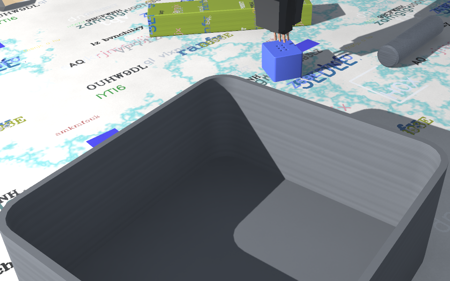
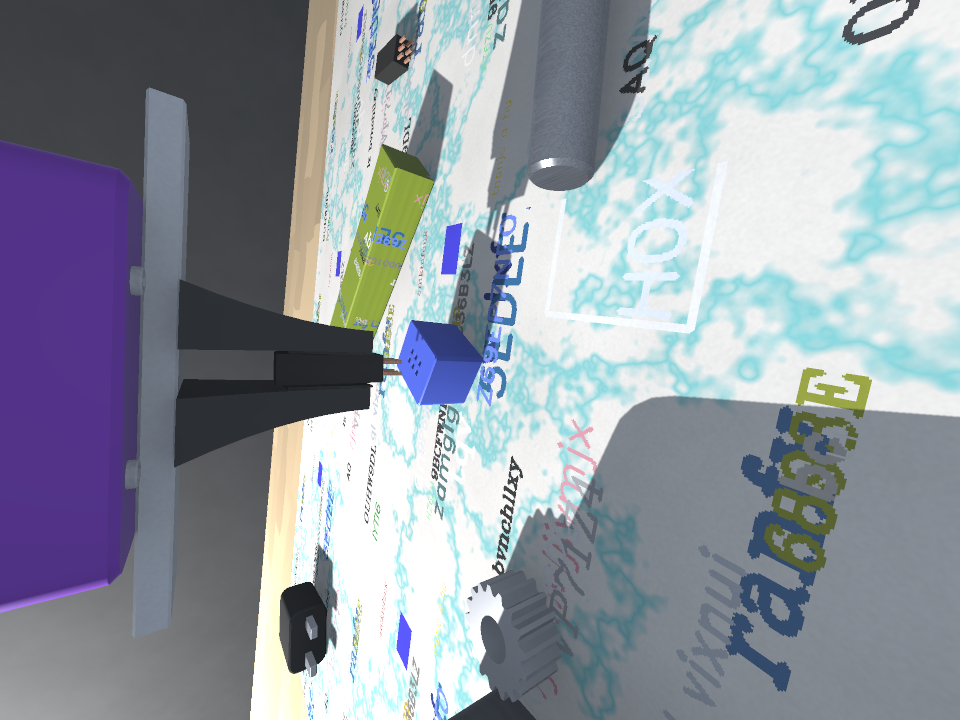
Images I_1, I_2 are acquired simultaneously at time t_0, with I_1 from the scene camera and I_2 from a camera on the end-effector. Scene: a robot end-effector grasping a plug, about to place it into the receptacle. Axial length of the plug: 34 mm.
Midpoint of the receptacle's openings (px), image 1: (281, 47)
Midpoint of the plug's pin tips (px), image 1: (281, 40)
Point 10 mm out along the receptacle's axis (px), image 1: (282, 32)
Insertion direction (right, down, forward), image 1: [0.04, 0.82, 0.57]
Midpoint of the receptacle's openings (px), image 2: (414, 361)
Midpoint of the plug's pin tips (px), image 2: (397, 366)
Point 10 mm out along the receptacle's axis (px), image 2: (384, 360)
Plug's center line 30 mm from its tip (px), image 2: (289, 367)
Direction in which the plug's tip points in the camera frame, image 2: [0.85, 0.01, 0.52]
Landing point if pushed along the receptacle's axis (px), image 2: (415, 366)
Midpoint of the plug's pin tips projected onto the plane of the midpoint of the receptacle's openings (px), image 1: (281, 49)
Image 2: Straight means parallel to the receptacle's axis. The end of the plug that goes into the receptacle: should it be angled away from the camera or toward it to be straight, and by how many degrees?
Away from the camera, 5°
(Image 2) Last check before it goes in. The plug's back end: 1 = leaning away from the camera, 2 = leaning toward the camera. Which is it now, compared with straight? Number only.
1
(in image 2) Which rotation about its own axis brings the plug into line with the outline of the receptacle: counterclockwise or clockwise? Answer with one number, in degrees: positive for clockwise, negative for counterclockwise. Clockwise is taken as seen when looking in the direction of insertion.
30
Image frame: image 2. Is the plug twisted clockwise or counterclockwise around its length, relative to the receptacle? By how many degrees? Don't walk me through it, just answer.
Counterclockwise, 30 degrees
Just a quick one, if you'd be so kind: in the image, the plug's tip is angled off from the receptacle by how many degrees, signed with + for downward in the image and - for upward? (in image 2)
-2°
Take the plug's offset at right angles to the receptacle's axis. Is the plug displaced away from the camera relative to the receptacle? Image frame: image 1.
No
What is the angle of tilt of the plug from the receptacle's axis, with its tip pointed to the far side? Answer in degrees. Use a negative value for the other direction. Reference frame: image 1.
-1
